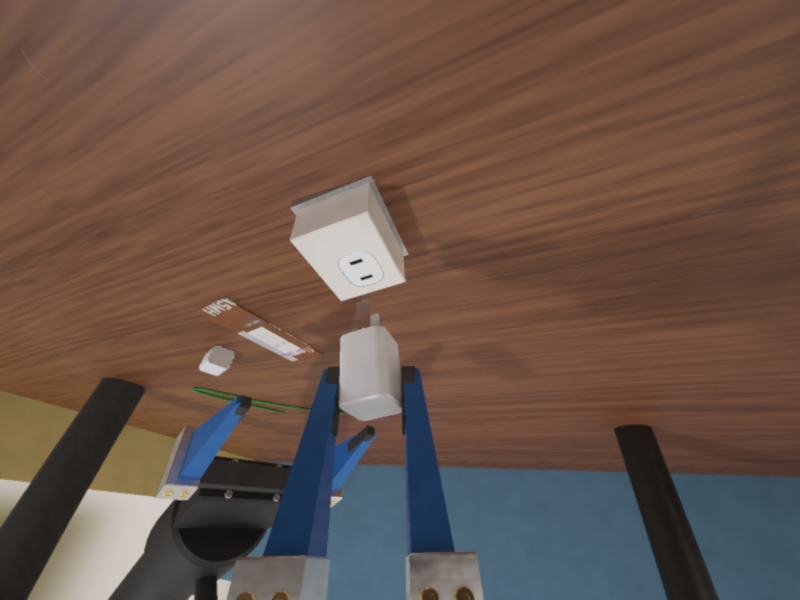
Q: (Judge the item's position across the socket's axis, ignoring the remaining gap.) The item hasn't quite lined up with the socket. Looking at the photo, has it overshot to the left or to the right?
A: It has overshot to the right.
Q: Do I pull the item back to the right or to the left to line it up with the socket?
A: left
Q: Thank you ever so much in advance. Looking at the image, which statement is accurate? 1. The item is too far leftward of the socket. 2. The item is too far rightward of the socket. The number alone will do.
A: 2
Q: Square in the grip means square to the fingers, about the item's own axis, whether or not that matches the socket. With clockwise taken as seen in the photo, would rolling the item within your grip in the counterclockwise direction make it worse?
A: Yes
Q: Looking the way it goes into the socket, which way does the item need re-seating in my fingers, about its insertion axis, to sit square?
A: Clockwise
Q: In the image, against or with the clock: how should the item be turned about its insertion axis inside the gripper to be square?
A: with the clock
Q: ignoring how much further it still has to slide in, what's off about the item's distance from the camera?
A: it's too far
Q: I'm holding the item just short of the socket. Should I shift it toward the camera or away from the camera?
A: I should shift it toward the camera.
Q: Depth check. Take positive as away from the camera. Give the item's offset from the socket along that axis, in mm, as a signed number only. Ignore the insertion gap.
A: +1.6
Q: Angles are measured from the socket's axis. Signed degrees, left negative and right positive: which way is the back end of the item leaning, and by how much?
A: +3°
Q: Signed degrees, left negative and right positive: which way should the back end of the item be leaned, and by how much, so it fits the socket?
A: -3°
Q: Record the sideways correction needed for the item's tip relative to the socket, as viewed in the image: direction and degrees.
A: Right, 3°
